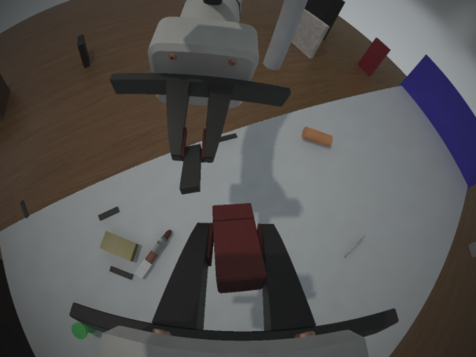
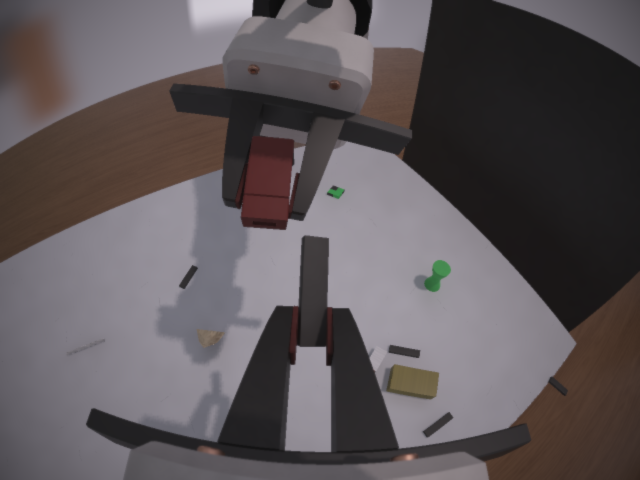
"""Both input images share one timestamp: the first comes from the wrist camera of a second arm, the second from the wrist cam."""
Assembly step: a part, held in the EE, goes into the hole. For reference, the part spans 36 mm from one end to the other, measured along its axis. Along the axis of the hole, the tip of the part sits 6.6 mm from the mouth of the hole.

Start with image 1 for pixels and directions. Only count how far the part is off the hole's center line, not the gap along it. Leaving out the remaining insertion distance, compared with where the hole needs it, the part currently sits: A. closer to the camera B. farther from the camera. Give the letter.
A
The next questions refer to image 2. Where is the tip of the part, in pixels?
x=315, y=237
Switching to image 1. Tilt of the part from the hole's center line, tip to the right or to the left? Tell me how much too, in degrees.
0°
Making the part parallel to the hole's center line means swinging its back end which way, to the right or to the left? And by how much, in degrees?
0°
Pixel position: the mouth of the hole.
x=231, y=213
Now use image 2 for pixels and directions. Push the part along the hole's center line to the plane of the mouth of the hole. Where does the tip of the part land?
x=316, y=219
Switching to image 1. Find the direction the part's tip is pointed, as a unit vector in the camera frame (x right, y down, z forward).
[0.11, 0.63, -0.77]
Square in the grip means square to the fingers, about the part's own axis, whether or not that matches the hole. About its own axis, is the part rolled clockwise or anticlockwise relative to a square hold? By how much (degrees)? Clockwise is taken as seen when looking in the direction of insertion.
16° clockwise
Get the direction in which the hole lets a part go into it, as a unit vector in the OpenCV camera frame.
[0.11, 0.63, -0.77]
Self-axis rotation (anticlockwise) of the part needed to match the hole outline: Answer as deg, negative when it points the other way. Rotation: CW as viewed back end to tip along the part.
8
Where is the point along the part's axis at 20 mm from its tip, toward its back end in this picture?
x=192, y=164
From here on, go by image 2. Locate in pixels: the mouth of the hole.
x=264, y=223
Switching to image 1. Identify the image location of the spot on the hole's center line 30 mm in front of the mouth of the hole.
x=226, y=173
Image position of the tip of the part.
x=189, y=190
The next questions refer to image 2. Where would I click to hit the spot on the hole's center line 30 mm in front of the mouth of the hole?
x=258, y=304
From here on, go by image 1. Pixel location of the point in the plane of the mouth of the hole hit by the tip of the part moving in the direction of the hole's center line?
x=189, y=200
